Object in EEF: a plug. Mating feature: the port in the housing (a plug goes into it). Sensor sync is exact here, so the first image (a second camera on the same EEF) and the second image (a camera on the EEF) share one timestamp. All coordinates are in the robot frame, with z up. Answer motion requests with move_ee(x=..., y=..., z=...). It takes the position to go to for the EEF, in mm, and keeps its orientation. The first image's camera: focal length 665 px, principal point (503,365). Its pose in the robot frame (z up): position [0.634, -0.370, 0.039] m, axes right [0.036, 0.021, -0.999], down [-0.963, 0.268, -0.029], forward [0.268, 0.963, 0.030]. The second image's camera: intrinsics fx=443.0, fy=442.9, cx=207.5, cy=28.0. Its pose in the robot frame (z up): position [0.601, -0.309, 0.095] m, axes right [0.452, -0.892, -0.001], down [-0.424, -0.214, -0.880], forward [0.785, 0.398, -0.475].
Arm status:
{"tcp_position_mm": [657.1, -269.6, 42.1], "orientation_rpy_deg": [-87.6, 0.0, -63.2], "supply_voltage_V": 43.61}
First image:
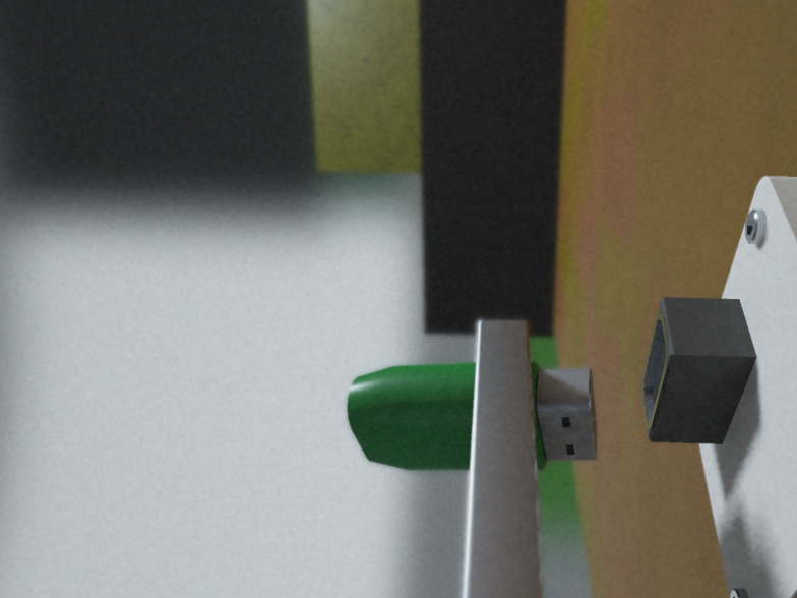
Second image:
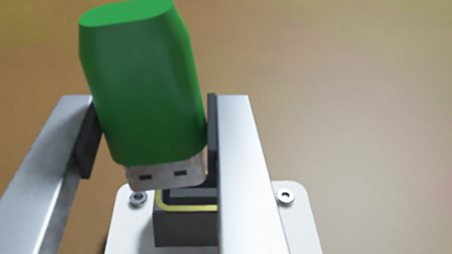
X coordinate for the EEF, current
657.1
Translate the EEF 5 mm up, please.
move_ee(x=657.1, y=-269.6, z=47.1)
